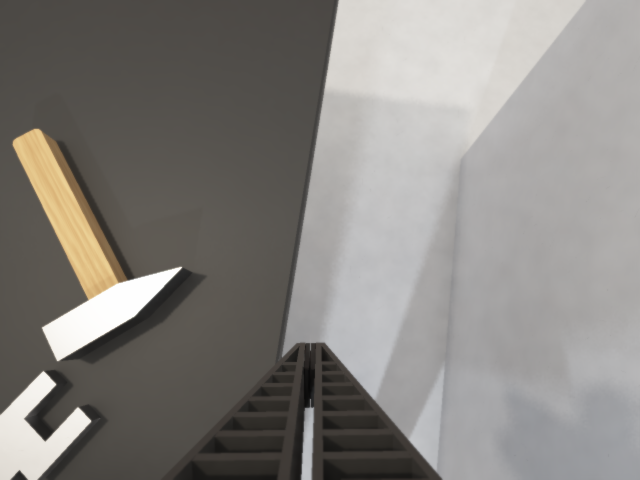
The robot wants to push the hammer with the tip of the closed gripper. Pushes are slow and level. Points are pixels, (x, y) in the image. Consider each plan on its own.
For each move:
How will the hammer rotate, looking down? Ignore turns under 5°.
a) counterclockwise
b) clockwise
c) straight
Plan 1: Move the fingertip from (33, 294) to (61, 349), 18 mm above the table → a
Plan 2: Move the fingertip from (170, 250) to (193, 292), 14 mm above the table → b
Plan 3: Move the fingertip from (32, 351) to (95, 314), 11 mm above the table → c
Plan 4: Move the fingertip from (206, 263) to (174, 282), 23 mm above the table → c
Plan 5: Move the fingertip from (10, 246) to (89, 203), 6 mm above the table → b
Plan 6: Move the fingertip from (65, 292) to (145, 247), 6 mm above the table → b
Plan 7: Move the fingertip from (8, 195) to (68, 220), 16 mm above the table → b
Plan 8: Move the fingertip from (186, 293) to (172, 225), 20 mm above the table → a
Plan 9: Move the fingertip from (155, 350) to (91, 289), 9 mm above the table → c
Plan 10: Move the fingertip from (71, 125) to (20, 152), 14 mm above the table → a
